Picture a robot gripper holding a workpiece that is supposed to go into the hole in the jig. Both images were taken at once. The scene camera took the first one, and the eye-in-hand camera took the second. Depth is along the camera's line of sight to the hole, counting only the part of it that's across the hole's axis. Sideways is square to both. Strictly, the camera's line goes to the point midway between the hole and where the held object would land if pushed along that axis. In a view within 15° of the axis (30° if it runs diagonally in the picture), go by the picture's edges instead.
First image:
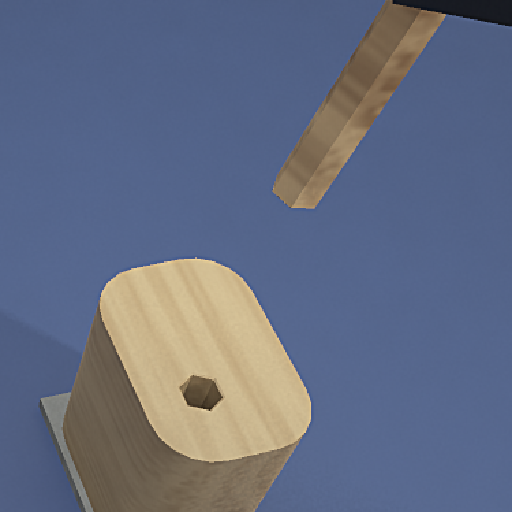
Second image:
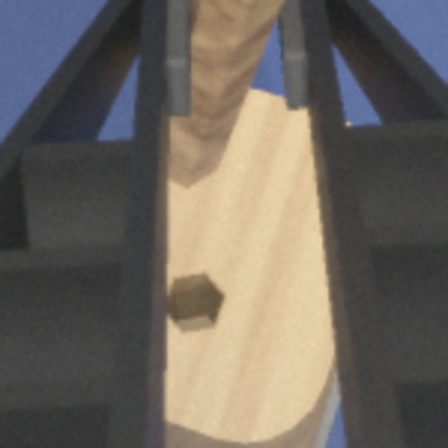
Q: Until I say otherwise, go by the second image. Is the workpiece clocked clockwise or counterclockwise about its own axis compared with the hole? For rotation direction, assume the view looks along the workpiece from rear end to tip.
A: Counterclockwise
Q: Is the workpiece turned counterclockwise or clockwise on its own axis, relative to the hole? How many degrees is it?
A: Counterclockwise, 22°
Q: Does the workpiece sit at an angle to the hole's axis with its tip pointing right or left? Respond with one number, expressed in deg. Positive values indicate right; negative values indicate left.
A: -7
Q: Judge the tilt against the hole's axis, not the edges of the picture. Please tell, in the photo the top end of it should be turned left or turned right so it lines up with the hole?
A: left
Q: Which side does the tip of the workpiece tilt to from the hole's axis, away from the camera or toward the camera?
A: Away
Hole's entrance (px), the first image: (201, 391)
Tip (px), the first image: (294, 193)
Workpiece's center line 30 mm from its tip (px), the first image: (405, 22)
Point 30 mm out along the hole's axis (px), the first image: (250, 287)
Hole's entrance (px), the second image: (193, 301)
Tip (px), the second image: (185, 153)
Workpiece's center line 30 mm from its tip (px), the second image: (218, 49)
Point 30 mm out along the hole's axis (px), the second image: (189, 224)
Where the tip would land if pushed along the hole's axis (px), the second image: (194, 300)
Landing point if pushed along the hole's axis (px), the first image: (201, 391)
